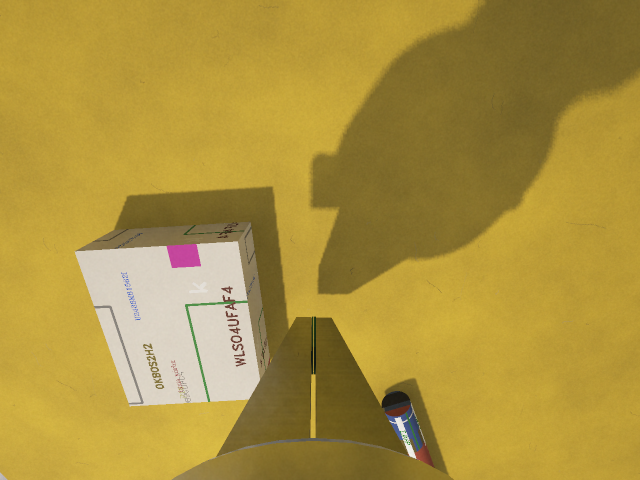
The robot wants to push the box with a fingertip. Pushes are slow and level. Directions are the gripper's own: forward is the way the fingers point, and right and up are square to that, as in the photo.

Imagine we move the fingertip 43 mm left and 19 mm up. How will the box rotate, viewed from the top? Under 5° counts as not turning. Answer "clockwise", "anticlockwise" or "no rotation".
anticlockwise

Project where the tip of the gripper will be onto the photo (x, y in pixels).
(213, 291)

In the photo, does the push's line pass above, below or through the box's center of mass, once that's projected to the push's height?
Above it

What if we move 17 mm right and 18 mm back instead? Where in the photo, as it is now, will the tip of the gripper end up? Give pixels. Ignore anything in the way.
(357, 357)
